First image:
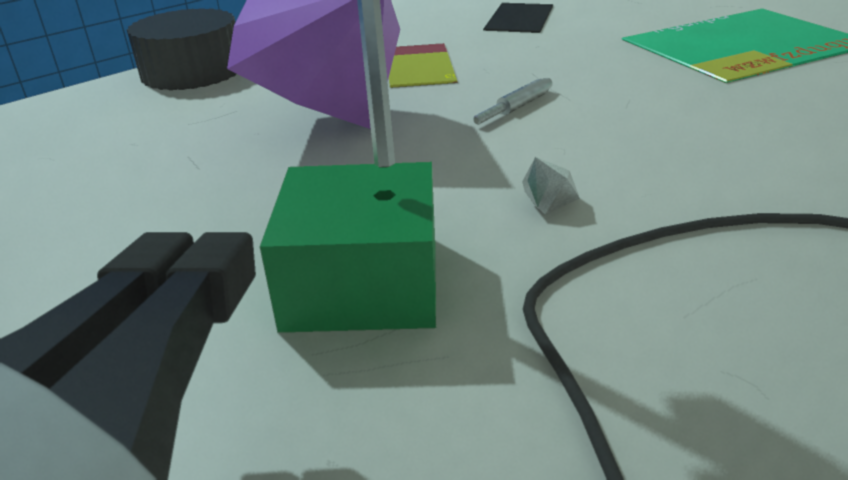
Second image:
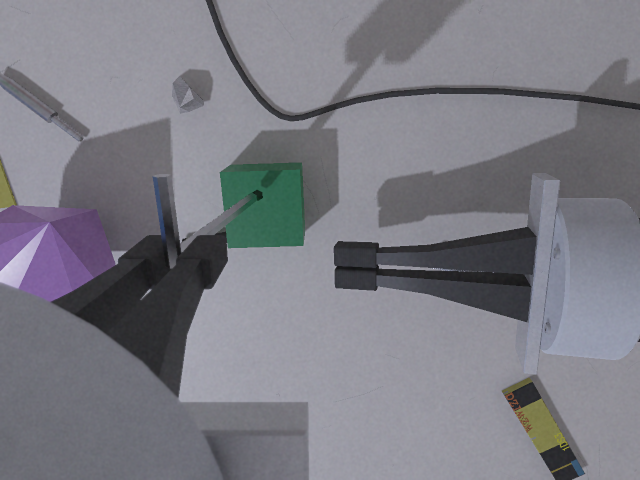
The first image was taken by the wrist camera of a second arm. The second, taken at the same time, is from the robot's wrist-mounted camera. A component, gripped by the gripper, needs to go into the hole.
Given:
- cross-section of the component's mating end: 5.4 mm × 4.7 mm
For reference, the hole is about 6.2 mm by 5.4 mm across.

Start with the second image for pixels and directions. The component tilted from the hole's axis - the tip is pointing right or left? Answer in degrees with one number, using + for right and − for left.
10.6
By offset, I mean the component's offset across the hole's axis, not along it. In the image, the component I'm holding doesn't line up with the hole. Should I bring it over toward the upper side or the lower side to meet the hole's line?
lower
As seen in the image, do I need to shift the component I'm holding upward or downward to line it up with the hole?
downward
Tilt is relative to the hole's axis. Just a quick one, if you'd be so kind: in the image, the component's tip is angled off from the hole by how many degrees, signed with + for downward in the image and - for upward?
-2.3°
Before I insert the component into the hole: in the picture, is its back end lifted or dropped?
Dropped
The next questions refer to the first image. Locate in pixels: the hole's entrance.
[384, 195]
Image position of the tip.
[385, 165]
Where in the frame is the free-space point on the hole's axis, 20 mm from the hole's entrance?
[378, 125]
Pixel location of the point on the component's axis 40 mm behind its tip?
[368, 3]
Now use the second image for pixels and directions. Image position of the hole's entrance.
[257, 195]
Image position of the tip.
[252, 197]
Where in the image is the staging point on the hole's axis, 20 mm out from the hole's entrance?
[251, 204]
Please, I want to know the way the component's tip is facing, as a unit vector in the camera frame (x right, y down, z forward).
[0.18, -0.35, 0.92]
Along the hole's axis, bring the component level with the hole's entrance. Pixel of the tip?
[254, 194]
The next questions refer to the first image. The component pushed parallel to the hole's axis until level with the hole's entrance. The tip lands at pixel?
[387, 192]
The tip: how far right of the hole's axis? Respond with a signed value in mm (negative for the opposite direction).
1
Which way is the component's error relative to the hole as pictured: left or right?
Right
